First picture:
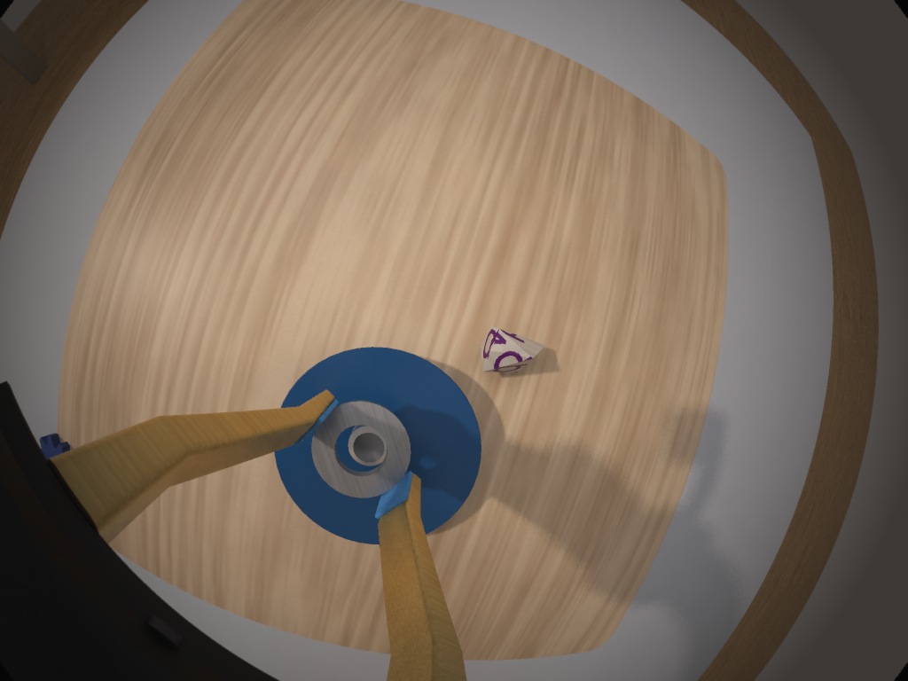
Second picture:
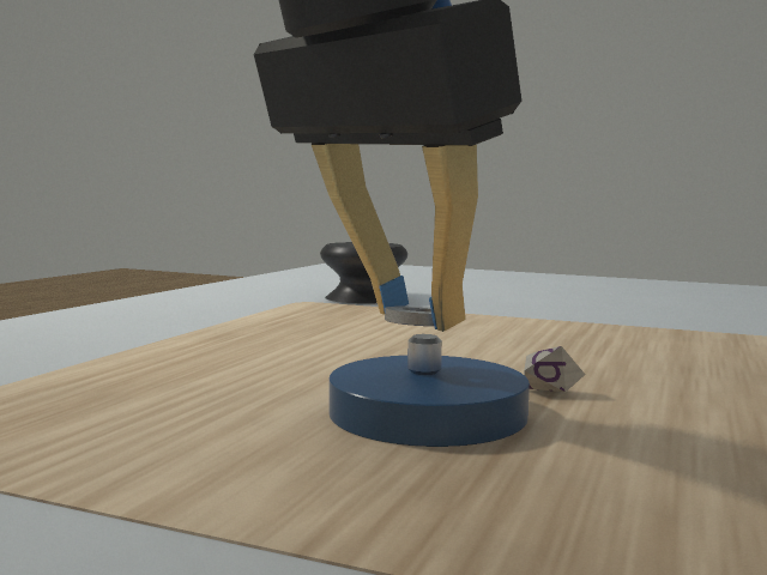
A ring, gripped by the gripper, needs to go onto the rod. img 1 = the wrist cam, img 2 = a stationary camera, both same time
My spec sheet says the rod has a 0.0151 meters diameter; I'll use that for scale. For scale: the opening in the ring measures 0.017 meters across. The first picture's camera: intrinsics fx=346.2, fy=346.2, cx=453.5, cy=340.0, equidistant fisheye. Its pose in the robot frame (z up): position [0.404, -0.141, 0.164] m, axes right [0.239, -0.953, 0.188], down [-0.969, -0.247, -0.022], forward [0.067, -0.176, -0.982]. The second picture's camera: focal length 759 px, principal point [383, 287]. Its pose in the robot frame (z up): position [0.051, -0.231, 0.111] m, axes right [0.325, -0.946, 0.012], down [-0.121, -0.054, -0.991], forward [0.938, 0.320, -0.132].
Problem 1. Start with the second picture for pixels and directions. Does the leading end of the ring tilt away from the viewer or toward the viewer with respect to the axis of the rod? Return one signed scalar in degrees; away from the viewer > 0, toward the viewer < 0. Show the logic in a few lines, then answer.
If it were straight, the ring would be seen about 80° from end-on
It's seen about 84° from end-on
Its rear end leans 84 - 80 = 4° away from the viewer, so its leading end points toward the viewer
Answer: -4
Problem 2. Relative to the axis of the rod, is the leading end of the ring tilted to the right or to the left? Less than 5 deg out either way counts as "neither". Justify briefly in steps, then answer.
Leading end at [420, 322]
10 mm back along its center line: [422, 299]
If it were straight, that would be at [421, 299]
The difference has a component of 0.9 px to the right
At about 2.27 px/mm, that's 0.9 / 2.27 = 0.4 mm
Its rear end leans asin(0.4 / 10) = 2° that way, so its leading end points to the left
Answer: neither
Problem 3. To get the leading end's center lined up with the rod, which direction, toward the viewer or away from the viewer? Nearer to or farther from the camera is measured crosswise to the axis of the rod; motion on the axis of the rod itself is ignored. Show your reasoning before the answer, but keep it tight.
The second picture: leading end at [420, 322], rod at [425, 336]
The first picture: leading end at [361, 447], rod at [368, 447]
Let g be the gap along the axis, d the offset away from the second picture's camera, and s the offset to the right in the second picture
s ≈ -2.0 mm
In the second picture it looks 6.2 mm out along the axis: 0.98 g + 0.19 d = 6.2
In the first picture it looks 0.4 mm out along the axis: 0.29 g - 0.93 d - 0.23 s = 0.4
Solving: g = 6.0 mm, d = 1.9 mm
Answer: toward
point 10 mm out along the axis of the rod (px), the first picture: [367, 456]
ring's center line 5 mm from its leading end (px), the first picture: [360, 450]
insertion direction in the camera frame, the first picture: [-0.19, 0.02, 0.98]
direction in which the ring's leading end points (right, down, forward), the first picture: [-0.22, 0.10, 0.97]
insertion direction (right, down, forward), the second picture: [-0.01, 0.99, 0.13]
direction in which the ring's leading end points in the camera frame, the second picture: [-0.06, 1.00, 0.06]
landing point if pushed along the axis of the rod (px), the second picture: [420, 335]
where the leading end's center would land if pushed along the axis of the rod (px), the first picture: [362, 442]
